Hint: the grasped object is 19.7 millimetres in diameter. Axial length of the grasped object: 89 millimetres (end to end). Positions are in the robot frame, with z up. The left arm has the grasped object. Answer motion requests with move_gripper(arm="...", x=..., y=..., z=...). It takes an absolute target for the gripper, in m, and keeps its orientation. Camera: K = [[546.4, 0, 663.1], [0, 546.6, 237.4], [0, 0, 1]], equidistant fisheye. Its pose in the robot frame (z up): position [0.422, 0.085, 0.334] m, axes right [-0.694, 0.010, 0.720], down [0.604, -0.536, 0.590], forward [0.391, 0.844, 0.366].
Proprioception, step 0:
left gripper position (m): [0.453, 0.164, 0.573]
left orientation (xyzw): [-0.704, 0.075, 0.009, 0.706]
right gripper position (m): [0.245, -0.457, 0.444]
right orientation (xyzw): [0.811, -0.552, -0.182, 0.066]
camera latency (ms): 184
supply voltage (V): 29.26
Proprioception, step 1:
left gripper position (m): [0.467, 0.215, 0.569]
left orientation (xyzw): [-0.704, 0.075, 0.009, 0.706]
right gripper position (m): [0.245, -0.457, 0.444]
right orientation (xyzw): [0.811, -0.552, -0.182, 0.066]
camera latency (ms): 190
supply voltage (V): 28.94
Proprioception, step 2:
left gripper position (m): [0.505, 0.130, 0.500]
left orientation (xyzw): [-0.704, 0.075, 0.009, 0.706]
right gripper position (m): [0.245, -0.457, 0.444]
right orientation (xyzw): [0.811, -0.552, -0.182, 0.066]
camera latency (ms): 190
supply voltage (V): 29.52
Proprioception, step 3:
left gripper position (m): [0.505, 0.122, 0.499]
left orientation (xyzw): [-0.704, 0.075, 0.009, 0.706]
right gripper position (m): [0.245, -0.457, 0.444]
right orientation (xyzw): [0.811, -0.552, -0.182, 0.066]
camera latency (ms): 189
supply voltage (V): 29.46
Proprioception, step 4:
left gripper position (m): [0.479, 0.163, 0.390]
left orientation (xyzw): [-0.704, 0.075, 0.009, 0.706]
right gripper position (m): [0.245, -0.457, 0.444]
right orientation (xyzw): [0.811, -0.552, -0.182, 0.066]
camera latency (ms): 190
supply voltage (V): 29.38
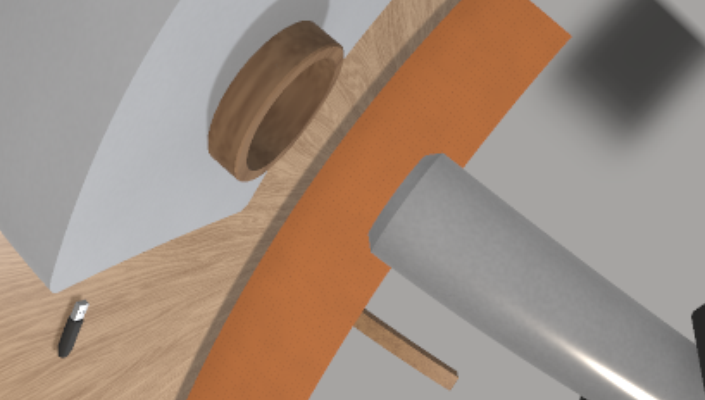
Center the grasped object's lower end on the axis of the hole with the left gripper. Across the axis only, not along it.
move_gripper(arm="left", x=0.482, y=0.166, z=0.390)
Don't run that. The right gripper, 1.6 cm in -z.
move_gripper(arm="right", x=0.245, y=-0.457, z=0.428)
